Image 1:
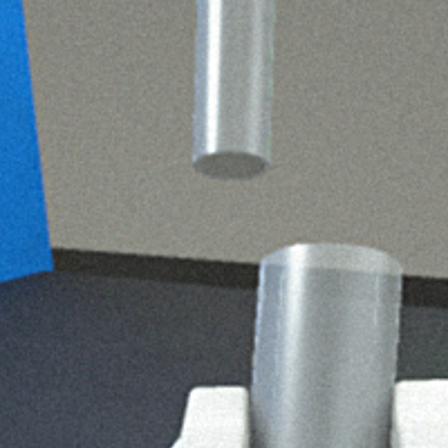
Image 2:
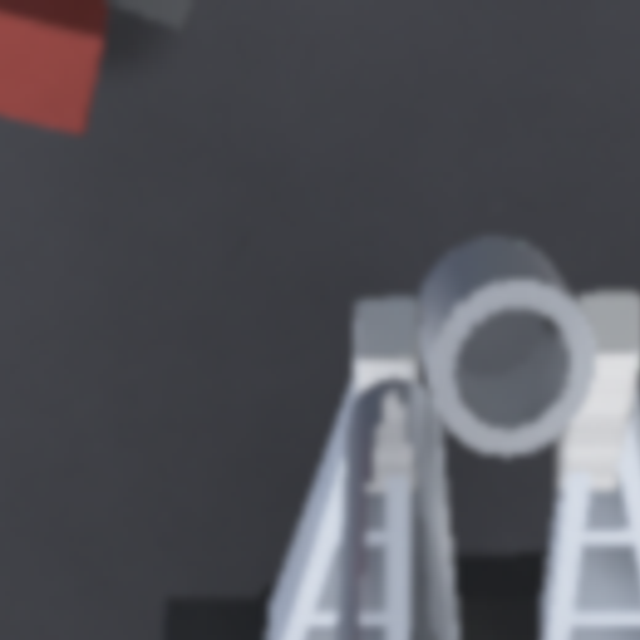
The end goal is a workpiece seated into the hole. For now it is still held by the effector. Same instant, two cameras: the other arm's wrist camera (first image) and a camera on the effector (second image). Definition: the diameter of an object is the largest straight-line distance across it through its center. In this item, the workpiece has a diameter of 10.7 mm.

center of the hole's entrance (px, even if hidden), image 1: (330, 268)
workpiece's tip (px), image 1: (231, 166)
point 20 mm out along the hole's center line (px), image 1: (339, 127)
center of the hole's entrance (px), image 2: (512, 369)
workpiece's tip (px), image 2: (392, 426)
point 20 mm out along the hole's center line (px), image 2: (528, 406)
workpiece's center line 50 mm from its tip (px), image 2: (394, 576)
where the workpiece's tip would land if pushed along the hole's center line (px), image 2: (388, 401)
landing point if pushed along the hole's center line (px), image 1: (224, 258)
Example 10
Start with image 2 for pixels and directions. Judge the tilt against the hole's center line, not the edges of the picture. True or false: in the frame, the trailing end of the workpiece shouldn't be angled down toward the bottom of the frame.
True
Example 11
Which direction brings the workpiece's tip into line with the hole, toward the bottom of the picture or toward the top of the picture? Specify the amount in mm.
up, 3.8 mm
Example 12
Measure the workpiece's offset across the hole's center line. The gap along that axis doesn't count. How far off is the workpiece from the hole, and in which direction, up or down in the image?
3.8 mm down
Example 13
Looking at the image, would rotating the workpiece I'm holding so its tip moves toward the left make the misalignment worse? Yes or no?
No
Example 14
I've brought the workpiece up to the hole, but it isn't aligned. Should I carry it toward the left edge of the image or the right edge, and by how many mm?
The right edge, 14.4 mm
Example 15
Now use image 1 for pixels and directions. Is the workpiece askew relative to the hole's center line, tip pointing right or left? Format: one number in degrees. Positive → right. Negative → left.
2
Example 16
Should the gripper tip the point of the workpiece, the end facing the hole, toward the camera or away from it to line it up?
Toward the camera
